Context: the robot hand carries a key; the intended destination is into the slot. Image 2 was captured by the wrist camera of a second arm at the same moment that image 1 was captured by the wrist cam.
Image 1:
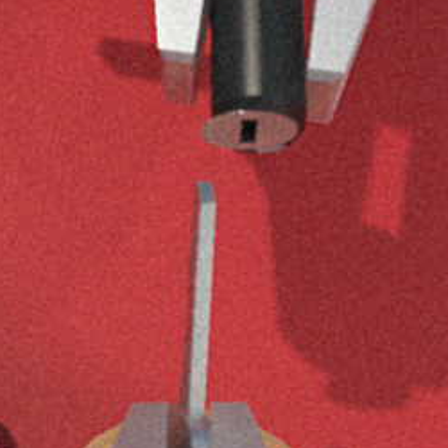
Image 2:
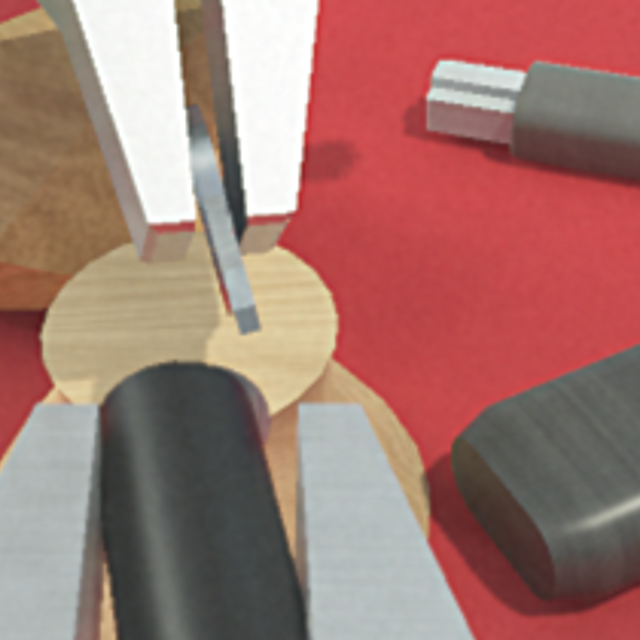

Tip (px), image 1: [203, 181]
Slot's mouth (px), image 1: [248, 131]
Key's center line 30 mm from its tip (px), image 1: [191, 395]
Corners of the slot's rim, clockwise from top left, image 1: [241, 119], [258, 118], [255, 142], [239, 142]
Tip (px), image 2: [247, 320]
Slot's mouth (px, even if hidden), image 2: [189, 429]
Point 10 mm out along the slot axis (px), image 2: [174, 359]
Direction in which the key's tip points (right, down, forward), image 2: [0.08, 0.17, -0.98]
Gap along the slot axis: 9.3 mm
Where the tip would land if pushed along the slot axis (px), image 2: [265, 384]
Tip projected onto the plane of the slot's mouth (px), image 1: [202, 120]
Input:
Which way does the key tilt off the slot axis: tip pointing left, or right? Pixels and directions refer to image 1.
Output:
Right
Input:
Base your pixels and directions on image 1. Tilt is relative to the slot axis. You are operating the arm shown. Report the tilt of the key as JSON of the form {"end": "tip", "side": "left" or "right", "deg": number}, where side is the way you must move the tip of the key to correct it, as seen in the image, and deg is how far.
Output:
{"end": "tip", "side": "left", "deg": 4}
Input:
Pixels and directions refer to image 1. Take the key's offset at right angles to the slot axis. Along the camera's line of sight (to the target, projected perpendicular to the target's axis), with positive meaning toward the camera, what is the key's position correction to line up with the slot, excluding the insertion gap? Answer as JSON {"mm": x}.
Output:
{"mm": -4.3}
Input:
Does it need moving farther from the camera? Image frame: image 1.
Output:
Yes.
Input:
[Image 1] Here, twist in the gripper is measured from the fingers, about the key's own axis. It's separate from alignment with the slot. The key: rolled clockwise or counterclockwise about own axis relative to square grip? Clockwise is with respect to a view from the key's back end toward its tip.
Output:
Clockwise
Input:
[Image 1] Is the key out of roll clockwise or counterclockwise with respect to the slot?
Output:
Clockwise
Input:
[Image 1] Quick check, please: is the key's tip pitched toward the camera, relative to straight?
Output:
Yes
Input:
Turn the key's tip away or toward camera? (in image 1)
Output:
away
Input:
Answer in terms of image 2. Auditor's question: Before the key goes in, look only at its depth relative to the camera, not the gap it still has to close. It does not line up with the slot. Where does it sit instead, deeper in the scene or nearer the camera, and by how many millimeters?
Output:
Nearer the camera, 2.8 mm
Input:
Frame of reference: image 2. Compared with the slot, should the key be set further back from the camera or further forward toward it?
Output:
Further back
